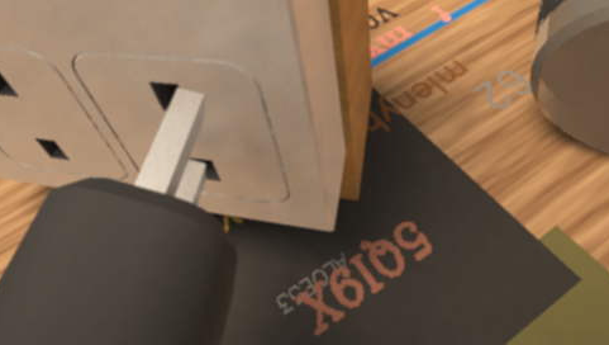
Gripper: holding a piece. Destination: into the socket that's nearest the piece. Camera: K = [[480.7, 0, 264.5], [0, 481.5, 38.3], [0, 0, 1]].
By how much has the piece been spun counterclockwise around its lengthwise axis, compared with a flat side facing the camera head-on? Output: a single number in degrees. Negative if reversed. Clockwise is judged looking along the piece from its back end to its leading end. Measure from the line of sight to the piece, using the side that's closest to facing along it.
+12

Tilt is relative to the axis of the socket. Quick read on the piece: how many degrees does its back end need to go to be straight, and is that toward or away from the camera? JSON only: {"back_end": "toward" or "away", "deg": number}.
{"back_end": "toward", "deg": 3}

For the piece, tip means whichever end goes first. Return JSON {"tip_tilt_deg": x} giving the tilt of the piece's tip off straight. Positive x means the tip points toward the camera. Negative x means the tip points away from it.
{"tip_tilt_deg": 3}

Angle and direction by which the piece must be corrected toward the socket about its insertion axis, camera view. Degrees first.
16° counterclockwise

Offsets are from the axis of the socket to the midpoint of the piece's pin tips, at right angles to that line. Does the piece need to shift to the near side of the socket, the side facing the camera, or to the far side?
far

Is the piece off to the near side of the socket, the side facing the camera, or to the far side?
near

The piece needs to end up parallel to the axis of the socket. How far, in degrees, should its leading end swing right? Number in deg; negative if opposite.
+1

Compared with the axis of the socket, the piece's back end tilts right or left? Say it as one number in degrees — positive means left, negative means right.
-1

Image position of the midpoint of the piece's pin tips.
[194, 137]

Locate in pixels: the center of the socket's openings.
[188, 136]

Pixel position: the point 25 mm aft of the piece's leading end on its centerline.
[132, 299]

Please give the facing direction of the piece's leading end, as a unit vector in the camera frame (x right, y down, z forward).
[0.23, -0.72, 0.65]

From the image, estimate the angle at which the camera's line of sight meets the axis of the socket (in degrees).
61°

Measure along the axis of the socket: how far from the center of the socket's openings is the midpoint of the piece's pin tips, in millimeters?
3.9 mm

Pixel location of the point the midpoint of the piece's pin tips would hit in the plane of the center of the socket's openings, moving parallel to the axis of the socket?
[202, 118]
